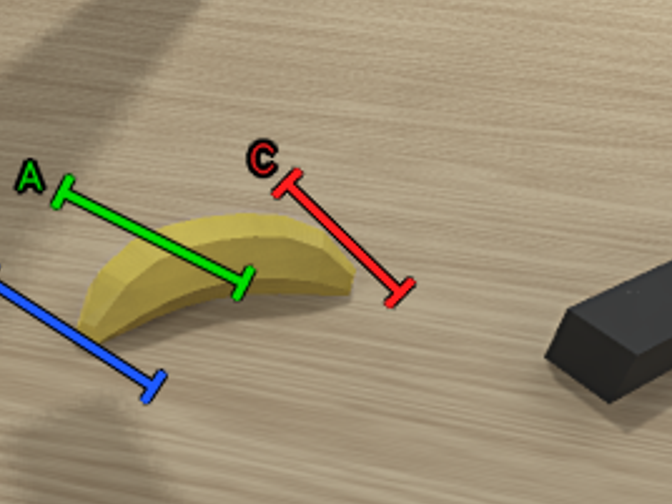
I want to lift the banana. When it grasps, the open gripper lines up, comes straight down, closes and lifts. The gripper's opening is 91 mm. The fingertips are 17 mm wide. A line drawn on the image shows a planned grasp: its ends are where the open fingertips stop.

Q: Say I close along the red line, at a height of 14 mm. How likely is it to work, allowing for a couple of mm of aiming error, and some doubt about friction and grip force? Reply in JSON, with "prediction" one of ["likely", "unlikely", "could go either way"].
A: {"prediction": "unlikely"}
